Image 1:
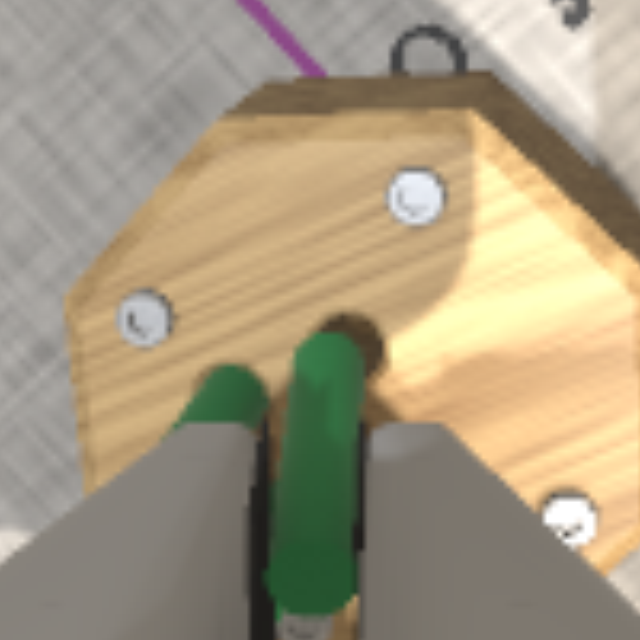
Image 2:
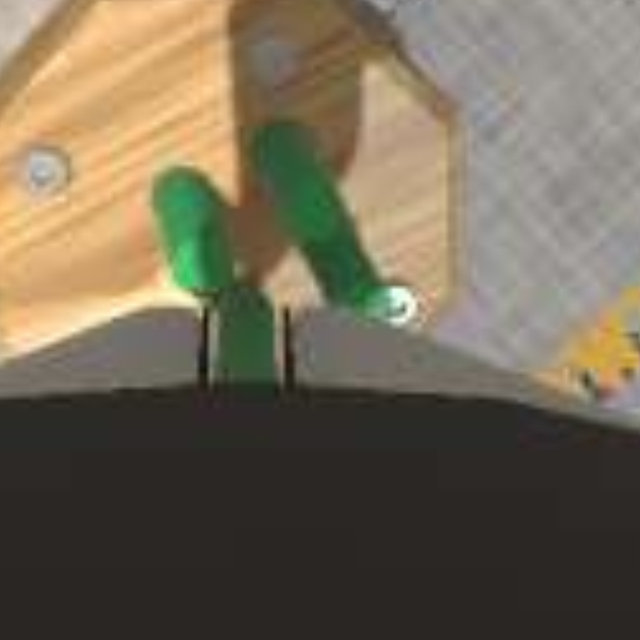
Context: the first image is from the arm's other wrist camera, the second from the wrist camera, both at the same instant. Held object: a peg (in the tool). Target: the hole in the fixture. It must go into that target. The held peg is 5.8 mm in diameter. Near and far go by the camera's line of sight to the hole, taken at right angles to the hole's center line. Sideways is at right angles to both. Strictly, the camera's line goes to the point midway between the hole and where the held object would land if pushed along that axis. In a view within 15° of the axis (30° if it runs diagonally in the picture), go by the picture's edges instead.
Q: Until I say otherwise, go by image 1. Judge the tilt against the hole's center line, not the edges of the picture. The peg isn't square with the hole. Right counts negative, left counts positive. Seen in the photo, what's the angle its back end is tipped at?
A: -9°
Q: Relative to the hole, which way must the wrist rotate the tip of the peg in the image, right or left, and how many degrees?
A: Right, 9 degrees
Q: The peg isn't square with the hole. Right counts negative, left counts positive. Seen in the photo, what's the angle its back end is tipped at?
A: -9°
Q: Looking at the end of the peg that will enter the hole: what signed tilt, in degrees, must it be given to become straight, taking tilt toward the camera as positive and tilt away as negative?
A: -3°
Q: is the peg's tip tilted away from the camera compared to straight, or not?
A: no
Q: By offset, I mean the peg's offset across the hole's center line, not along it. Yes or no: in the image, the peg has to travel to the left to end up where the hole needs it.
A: No
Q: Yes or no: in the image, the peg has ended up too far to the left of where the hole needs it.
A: Yes
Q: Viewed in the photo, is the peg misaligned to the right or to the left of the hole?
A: Left
